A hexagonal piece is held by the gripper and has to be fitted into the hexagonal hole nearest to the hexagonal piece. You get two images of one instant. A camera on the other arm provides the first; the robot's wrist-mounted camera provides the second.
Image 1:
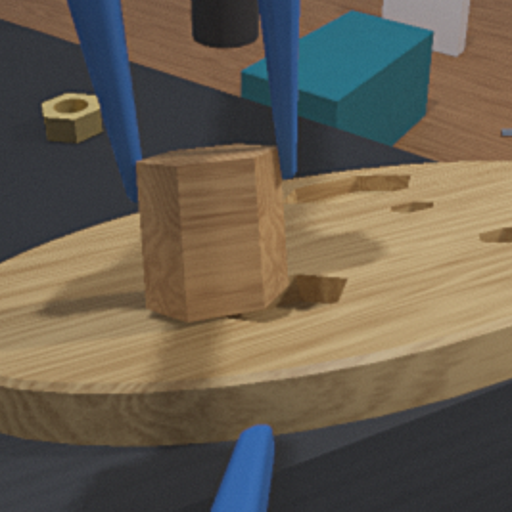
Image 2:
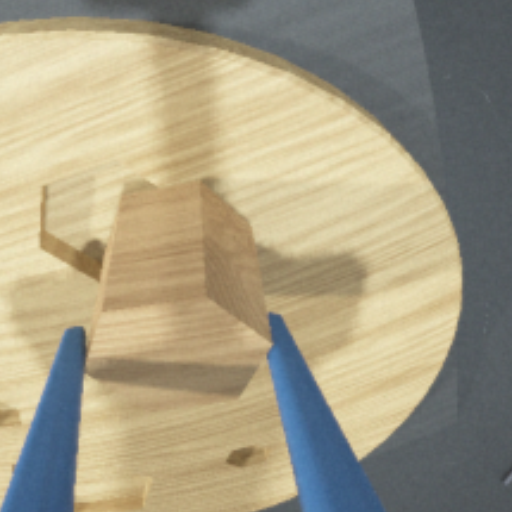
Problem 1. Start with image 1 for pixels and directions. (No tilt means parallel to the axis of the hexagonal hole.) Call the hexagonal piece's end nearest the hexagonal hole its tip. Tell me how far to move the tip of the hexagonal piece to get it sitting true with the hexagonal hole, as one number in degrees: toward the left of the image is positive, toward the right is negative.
-3.7°
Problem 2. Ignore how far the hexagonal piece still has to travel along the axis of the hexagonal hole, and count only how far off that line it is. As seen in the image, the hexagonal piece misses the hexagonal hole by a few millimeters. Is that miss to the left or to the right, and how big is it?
To the left, 17.2 mm
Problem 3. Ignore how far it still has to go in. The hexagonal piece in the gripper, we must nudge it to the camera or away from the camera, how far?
To the camera, 7.0 mm.
